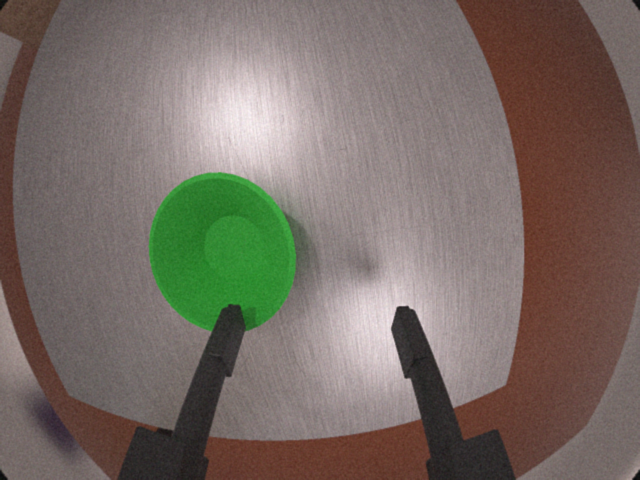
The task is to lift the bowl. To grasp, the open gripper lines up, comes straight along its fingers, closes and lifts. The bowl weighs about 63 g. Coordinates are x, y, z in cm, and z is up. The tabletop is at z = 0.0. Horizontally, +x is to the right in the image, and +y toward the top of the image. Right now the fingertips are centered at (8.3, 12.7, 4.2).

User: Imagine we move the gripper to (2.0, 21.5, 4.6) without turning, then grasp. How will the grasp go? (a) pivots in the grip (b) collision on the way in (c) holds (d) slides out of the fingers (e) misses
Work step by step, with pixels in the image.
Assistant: Open fingertips: (143, 168) and (279, 156)
Their height above the table: 4.6 cm
Way in: clear.
Between the pads: nothing. They close 0.5 cm short of it.
Answer: e

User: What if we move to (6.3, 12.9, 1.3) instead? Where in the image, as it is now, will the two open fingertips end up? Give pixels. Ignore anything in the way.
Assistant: (228, 295) and (353, 299)

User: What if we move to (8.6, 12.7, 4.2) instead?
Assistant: (248, 317) and (398, 317)

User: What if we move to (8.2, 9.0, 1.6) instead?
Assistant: (258, 347) and (377, 348)

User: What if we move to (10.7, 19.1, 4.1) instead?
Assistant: (282, 200) and (438, 205)
